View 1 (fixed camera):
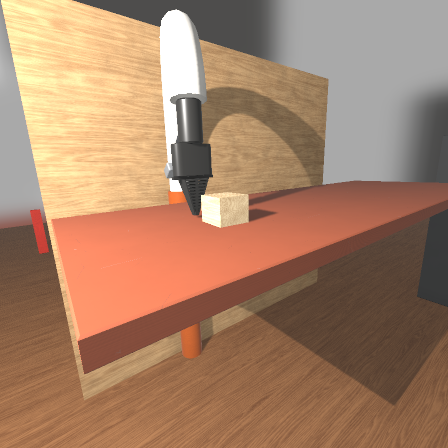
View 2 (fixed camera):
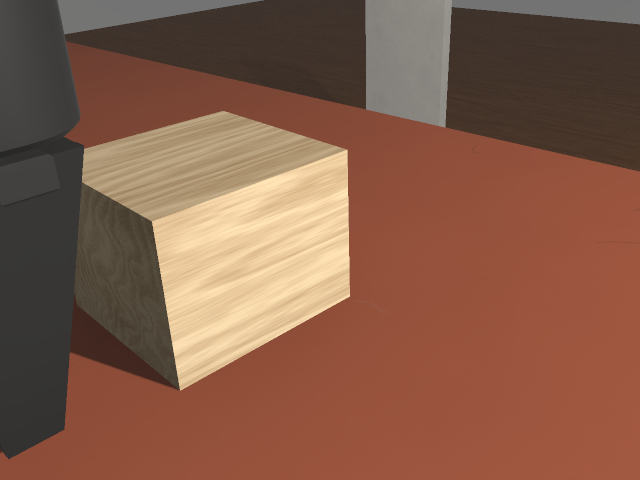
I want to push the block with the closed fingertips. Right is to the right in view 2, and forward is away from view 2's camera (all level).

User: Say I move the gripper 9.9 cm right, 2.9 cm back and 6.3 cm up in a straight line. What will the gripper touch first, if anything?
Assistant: Nothing
